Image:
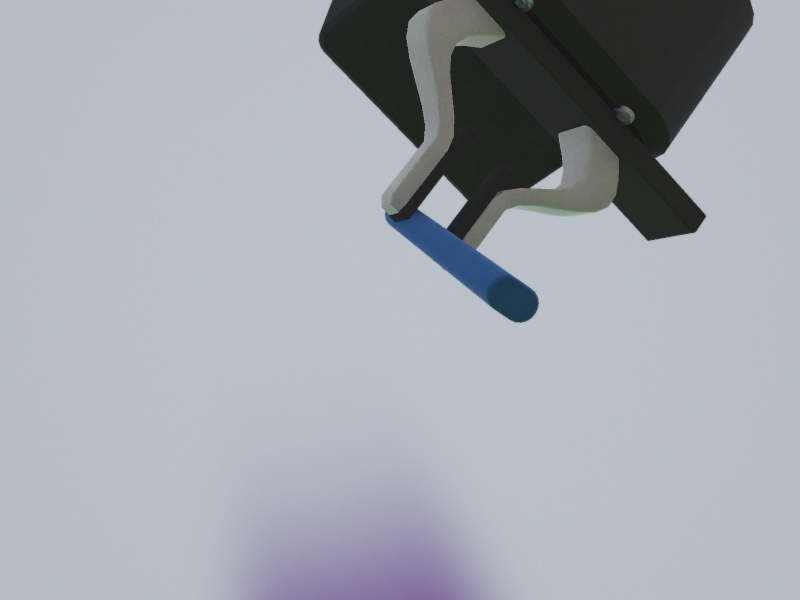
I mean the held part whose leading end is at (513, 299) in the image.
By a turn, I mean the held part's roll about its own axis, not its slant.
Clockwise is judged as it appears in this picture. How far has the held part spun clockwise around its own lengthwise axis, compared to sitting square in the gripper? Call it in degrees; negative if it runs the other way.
-11
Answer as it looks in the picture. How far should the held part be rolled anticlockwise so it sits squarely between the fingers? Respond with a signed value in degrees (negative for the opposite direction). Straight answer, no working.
-11
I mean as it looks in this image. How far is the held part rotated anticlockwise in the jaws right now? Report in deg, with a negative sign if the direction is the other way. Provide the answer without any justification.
11
